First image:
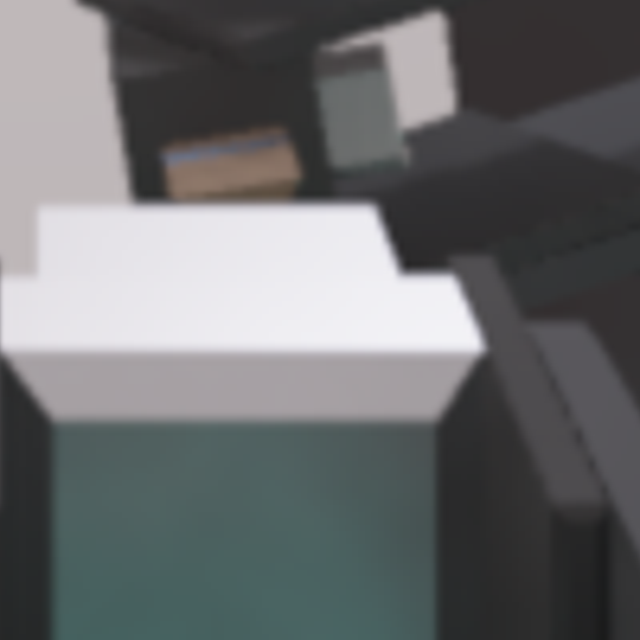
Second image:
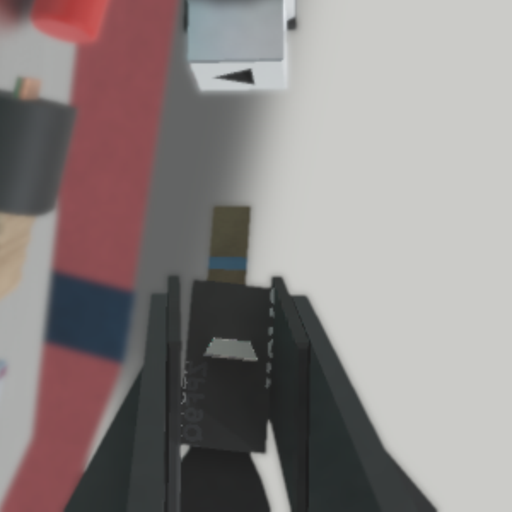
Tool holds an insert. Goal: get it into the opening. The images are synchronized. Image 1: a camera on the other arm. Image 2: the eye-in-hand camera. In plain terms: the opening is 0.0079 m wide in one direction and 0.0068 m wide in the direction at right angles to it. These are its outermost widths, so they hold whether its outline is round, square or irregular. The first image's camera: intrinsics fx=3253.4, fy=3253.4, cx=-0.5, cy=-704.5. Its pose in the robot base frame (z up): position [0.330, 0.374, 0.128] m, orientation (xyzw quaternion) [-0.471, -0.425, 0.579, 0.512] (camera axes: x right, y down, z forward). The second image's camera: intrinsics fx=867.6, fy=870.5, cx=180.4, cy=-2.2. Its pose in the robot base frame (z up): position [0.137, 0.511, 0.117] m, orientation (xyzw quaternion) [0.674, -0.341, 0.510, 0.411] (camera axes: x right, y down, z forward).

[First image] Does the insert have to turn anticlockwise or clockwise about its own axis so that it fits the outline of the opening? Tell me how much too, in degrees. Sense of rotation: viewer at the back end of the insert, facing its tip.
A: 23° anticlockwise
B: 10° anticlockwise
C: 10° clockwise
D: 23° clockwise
B
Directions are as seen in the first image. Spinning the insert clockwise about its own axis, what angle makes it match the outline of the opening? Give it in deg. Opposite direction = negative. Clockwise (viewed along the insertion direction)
-10
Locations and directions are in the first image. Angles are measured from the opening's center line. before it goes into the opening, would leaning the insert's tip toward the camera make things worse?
yes
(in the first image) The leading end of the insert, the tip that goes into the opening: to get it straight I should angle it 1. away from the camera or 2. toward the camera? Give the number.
1
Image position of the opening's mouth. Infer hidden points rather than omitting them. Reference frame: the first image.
(204, 384)
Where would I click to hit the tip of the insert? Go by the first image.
(242, 223)
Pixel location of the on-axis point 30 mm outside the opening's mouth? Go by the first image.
(169, 179)
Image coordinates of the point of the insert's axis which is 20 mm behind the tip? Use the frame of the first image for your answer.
(220, 138)
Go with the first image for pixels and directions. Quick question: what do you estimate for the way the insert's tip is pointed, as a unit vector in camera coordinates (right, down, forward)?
[-0.01, -0.05, -1.00]
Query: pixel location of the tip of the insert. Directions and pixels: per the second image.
(237, 208)
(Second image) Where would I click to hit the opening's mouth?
(239, 77)
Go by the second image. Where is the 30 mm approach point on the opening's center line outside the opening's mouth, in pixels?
(238, 266)
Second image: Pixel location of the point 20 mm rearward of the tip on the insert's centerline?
(227, 351)
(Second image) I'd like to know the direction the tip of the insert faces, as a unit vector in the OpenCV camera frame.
[0.10, -0.90, 0.42]
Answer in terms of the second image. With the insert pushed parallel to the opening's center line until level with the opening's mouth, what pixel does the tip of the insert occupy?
(238, 70)
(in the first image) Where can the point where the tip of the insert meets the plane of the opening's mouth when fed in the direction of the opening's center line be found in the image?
(279, 381)
